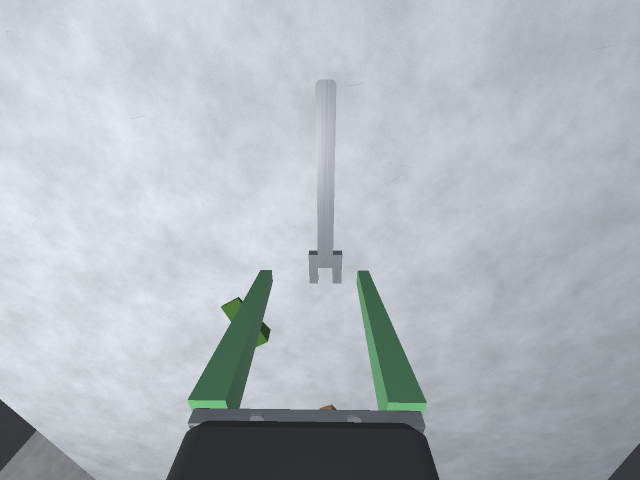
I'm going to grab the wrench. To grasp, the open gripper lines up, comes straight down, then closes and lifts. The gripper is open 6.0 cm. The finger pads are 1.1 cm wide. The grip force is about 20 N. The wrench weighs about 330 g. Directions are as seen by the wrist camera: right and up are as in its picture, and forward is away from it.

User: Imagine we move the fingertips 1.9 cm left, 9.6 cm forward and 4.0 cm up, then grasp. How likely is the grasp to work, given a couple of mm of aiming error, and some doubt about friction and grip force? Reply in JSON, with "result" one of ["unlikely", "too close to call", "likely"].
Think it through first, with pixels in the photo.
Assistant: Open fingertips: [271, 225] and [326, 226]
Their height above the table: 0.5 cm
Way in: a finger hits the wrench at [332, 224].
Answer: {"result": "unlikely"}

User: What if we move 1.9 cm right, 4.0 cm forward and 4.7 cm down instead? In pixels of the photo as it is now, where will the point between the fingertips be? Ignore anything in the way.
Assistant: [337, 324]

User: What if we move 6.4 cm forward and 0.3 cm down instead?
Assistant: [316, 269]

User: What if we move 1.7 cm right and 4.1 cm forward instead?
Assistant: [334, 269]

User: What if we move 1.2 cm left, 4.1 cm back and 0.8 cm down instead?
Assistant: [291, 300]

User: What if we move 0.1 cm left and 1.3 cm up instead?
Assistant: [313, 258]

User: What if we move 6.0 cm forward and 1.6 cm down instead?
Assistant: [315, 283]

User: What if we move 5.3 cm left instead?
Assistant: [239, 275]

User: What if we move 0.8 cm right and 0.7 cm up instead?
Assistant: [325, 266]
